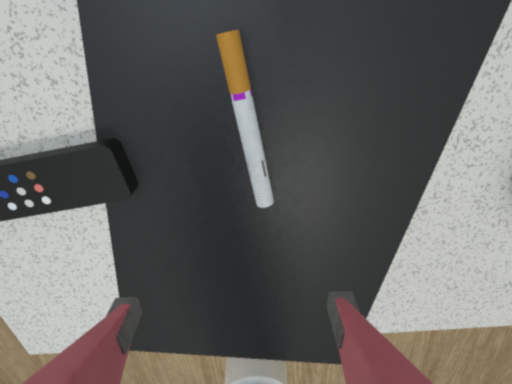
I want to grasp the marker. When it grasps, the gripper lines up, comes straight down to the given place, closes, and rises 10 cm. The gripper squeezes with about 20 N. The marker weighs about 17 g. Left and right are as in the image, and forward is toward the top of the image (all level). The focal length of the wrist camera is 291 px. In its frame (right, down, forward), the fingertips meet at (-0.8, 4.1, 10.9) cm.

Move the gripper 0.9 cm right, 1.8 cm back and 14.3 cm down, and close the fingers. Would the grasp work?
No.
